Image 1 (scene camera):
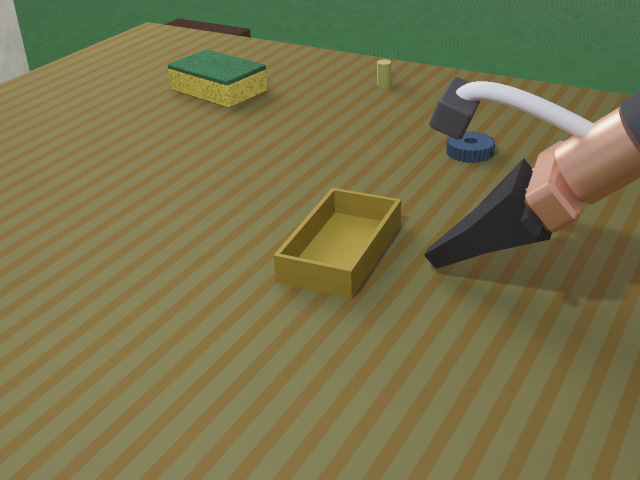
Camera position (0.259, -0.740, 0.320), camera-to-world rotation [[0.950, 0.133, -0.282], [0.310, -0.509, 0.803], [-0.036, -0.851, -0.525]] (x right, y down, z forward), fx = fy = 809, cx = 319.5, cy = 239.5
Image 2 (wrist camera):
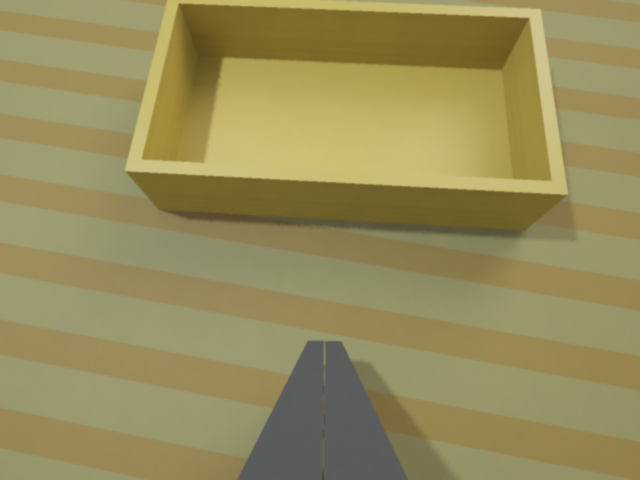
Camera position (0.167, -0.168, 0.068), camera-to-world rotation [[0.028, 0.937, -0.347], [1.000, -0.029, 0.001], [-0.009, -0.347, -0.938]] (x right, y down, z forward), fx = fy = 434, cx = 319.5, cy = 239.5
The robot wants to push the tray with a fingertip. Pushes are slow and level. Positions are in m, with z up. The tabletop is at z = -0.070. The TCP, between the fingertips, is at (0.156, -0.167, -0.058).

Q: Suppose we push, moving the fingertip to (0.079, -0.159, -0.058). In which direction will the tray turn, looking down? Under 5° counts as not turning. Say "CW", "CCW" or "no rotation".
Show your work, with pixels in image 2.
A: The push goes from (324, 359) to (342, 129).
In image 2, it goes mostly up.
The center of mass is at (345, 118).
The push's line passes through the center of mass.
Pushing up, through the center of mass, slides it with almost no turn.
Answer: no rotation

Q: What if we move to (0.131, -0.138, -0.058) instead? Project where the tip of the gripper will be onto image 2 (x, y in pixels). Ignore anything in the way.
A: (419, 272)
